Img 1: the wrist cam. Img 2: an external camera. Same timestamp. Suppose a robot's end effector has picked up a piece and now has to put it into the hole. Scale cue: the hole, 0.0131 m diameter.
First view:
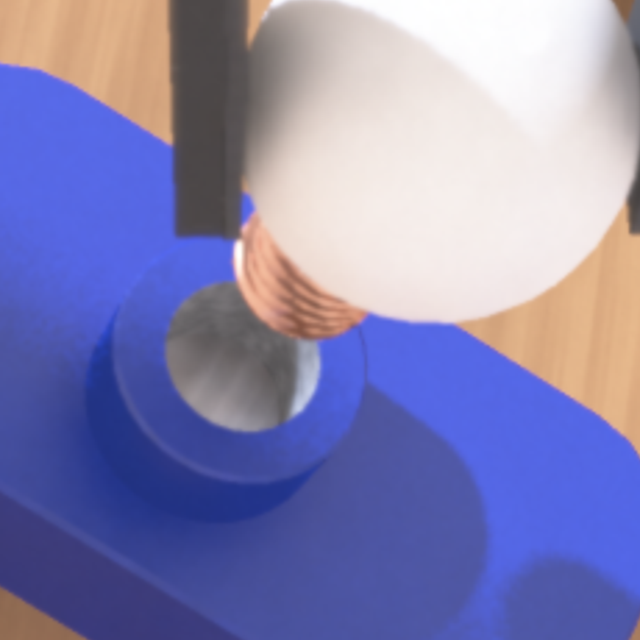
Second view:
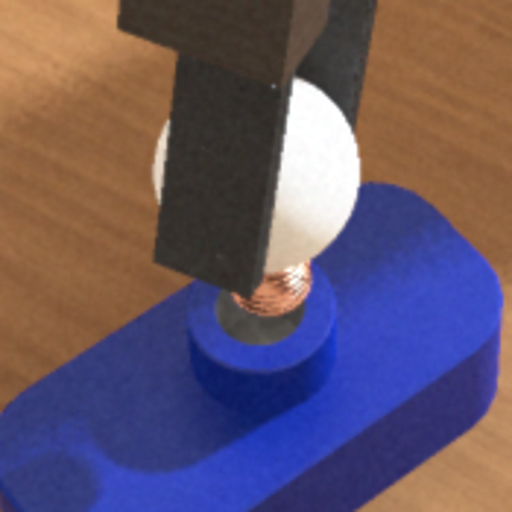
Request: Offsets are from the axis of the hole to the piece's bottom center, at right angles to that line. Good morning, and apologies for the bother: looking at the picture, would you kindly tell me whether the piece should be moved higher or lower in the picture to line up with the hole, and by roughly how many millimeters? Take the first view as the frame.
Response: Lower, by 2.9 mm
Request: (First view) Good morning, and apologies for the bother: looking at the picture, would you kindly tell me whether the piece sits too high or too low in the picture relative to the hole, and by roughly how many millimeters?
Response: Too high, by 2.9 mm
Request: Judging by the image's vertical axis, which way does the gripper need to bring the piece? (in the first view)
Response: Down
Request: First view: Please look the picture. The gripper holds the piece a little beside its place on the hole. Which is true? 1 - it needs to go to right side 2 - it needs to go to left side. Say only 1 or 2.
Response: 2
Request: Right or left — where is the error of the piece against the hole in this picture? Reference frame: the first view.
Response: Right
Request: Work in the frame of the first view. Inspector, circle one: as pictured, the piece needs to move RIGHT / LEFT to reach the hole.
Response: Left
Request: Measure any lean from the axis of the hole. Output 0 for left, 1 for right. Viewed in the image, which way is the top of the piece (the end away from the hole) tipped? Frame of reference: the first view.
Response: 1
